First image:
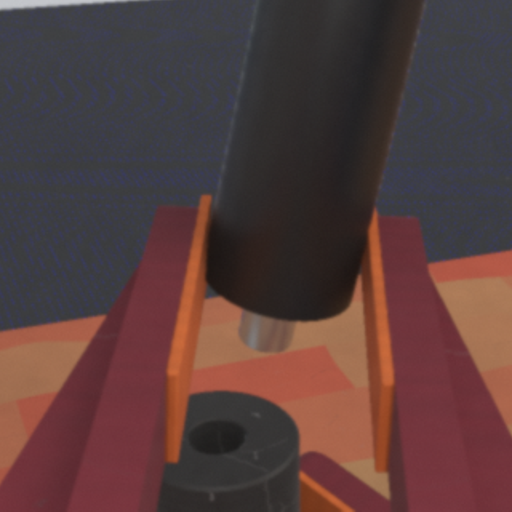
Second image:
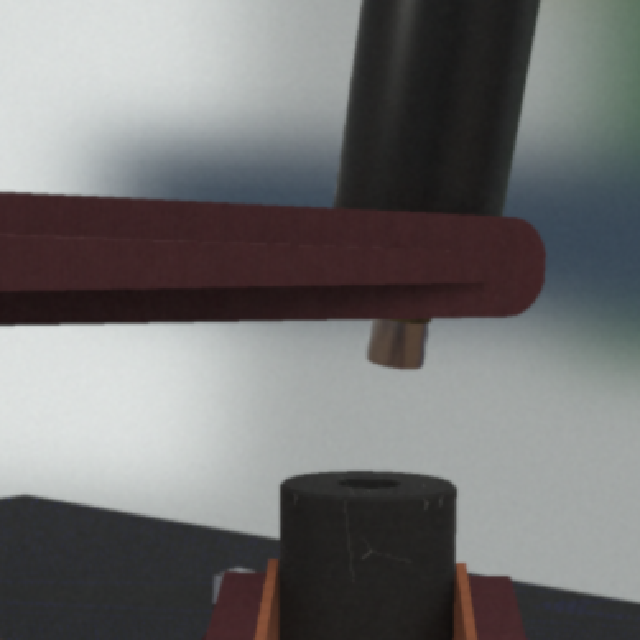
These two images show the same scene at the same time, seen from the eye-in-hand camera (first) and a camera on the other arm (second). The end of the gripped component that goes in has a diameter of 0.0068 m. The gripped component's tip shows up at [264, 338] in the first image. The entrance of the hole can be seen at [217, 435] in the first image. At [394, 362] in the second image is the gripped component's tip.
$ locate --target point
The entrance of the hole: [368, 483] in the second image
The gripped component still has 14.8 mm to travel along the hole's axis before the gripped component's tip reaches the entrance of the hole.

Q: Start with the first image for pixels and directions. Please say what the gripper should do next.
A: Swing the gripped component's rear end 11.8 deg to the left, pivoting on its tip. Shift the gripped component 6.1 mm to the left and 1.7 mm further from the camera. Then slide it straight in.
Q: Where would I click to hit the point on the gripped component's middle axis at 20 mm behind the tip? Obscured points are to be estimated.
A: [297, 191]
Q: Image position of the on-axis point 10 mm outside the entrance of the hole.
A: [215, 366]
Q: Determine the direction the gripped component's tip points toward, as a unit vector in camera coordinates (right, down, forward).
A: [-0.20, 0.94, 0.29]
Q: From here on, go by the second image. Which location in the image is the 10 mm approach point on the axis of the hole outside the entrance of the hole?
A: [369, 399]
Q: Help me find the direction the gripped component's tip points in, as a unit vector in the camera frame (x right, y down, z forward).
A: [-0.14, 0.95, 0.27]
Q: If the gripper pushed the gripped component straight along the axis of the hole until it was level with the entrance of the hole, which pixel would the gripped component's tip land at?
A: [392, 491]
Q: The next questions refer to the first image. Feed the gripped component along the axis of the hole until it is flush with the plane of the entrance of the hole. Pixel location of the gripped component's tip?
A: [265, 442]
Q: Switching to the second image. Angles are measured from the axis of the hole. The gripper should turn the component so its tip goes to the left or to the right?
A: So the tip goes to the right.
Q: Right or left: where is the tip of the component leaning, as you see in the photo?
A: left
